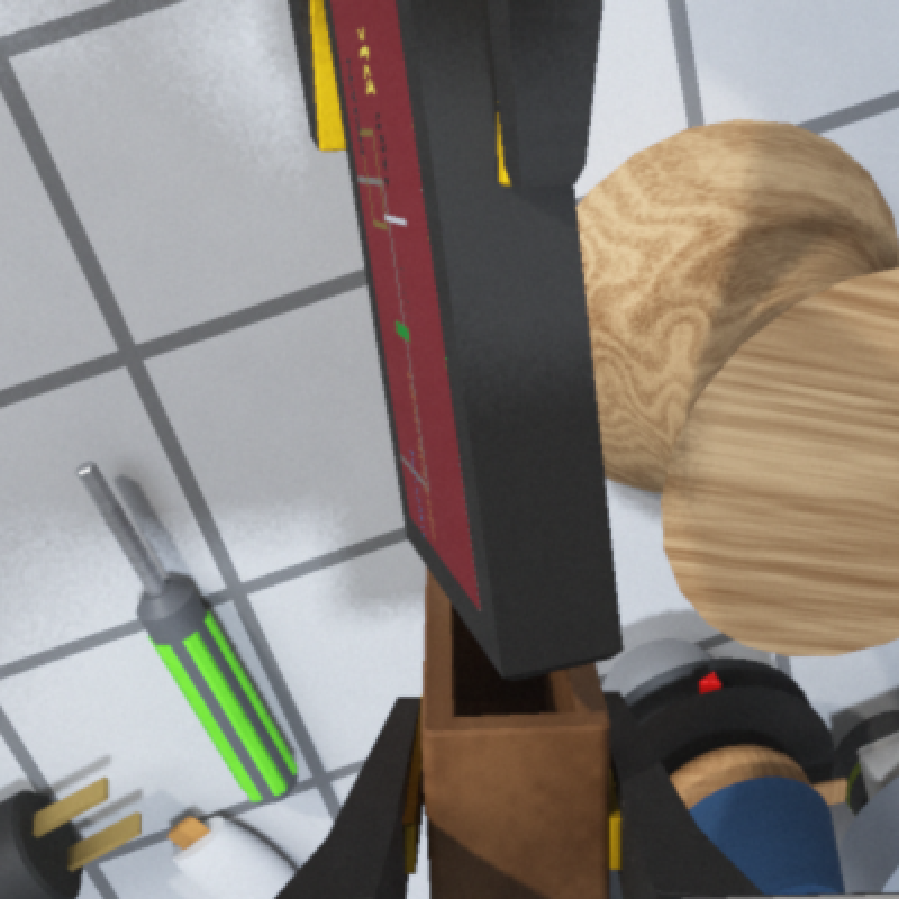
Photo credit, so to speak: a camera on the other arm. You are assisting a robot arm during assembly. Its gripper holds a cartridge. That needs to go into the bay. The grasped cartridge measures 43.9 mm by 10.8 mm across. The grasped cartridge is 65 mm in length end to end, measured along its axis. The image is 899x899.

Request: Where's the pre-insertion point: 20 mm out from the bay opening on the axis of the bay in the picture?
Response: (499, 444)

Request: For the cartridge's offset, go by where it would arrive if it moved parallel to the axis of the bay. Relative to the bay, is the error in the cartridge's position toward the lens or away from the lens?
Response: Toward the lens

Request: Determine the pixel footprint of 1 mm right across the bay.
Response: 9.1

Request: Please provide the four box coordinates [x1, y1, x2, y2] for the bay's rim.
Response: [449, 547, 577, 717]

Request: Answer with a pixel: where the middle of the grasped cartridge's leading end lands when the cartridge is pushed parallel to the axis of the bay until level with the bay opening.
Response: (502, 660)

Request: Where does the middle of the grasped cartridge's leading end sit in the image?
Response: (500, 594)

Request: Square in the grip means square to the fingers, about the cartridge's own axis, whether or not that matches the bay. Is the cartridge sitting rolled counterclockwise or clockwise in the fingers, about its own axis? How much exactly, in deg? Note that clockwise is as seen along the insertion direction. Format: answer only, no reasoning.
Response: Clockwise, 9°

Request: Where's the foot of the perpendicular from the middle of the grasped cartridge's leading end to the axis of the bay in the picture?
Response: (502, 558)

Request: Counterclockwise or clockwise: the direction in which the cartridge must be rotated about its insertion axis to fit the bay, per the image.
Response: clockwise

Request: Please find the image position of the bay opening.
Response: (504, 620)

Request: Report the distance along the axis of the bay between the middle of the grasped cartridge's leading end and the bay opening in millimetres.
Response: 7.3 mm

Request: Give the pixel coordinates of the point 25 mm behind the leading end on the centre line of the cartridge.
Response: (467, 350)

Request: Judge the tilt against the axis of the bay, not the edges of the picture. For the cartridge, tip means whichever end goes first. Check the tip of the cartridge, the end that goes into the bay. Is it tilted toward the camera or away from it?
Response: Toward the camera

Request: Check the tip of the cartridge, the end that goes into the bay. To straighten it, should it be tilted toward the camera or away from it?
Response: Away from it

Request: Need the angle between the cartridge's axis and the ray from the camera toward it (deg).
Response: 70°
